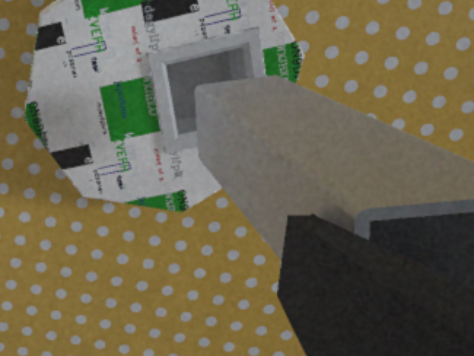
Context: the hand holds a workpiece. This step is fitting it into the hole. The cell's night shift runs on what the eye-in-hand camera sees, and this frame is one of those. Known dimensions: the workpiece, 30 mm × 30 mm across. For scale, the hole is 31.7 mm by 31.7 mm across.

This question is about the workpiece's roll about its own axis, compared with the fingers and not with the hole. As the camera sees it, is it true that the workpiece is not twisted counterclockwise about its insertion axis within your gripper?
No

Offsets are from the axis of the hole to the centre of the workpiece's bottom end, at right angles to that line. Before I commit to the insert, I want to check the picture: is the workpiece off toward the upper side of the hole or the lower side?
It's off toward the lower side in the picture.

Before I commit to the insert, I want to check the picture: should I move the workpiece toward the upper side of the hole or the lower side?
Move it toward the upper side in the picture.

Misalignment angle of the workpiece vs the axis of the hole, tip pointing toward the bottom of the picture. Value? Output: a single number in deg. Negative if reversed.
-1

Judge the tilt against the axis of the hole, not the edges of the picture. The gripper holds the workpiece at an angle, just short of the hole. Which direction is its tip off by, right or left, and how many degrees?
Right, 2 degrees

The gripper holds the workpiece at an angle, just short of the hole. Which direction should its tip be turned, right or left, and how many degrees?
Left, 2 degrees

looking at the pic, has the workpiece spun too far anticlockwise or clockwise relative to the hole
clockwise
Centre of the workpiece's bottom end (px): (238, 119)
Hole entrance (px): (211, 93)
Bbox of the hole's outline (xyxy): [167, 47, 254, 136]
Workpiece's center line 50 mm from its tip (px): (310, 174)
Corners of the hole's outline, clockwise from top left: (167, 65), (244, 47), (254, 120), (179, 136)
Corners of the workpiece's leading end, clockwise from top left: (194, 85), (281, 74), (282, 153), (198, 161)
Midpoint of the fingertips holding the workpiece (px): (388, 253)
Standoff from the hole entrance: 27.1 mm
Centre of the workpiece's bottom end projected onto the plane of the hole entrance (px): (211, 101)
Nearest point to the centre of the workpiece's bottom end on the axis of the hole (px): (238, 110)
